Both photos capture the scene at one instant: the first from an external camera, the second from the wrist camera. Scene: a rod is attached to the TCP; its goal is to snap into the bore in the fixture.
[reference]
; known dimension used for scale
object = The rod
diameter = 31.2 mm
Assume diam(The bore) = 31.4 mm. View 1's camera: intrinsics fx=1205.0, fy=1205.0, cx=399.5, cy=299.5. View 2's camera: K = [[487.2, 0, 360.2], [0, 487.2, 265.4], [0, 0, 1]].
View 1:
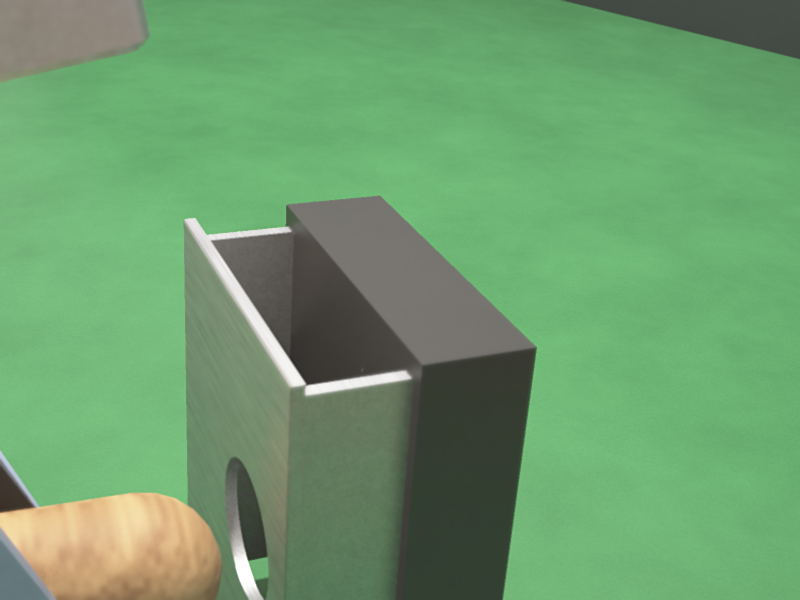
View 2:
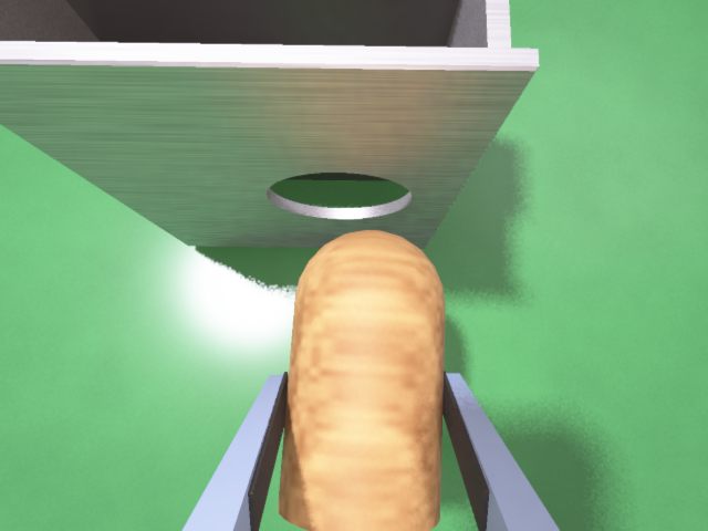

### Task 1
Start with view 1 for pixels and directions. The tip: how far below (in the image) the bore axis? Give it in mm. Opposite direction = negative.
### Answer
4.3
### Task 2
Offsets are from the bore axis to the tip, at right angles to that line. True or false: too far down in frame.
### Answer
True
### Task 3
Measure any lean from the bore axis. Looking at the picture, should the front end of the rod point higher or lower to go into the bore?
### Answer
higher
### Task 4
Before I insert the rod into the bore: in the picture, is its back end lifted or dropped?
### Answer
Lifted
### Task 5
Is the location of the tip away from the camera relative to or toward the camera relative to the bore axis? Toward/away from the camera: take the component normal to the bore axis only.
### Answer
toward
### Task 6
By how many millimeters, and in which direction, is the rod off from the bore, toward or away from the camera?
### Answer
6.1 mm toward the camera
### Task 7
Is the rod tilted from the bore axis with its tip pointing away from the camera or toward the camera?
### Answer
toward
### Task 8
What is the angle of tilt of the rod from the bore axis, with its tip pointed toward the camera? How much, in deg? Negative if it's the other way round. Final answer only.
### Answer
2
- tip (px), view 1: (218, 559)
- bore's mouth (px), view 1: (245, 531)
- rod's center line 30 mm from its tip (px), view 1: (63, 586)
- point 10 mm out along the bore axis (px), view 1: (198, 541)
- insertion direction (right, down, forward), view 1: [0.92, -0.12, 0.38]
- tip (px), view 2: (373, 233)
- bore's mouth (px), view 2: (339, 199)
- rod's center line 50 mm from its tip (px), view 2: (360, 481)
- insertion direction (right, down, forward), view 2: [0.01, -0.98, 0.18]
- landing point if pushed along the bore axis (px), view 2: (373, 198)
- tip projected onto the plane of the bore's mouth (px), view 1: (256, 551)
